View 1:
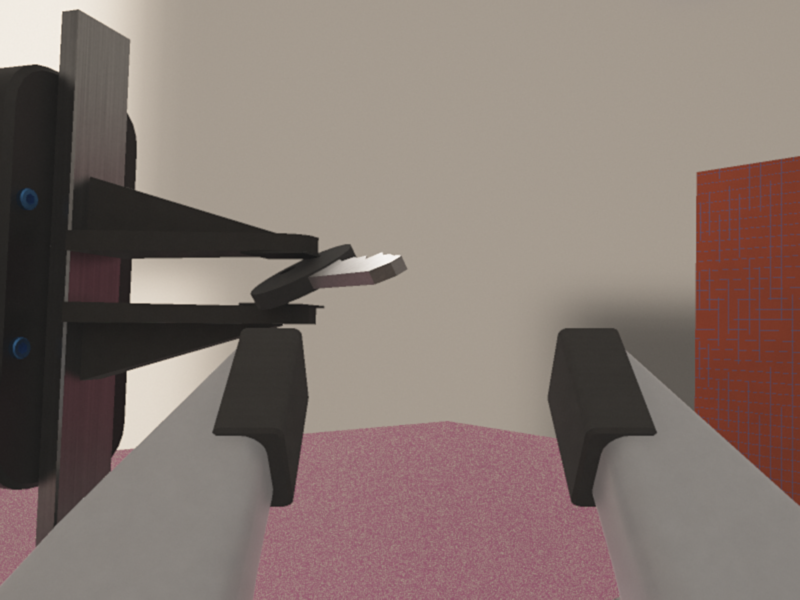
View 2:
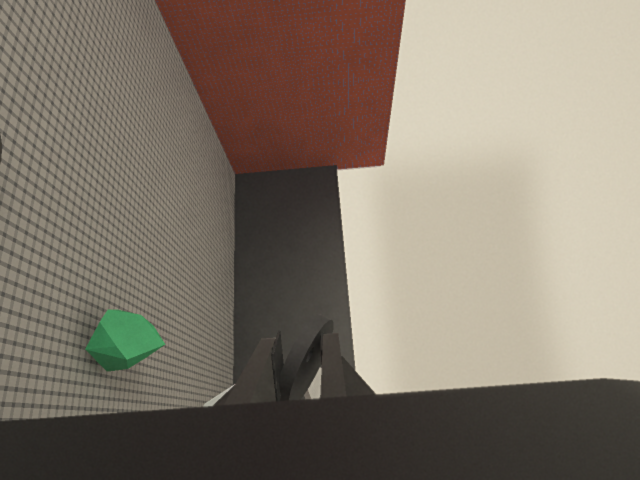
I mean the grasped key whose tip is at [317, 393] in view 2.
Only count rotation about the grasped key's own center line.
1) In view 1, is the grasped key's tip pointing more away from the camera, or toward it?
toward
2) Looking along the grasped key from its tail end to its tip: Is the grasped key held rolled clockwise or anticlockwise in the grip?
clockwise
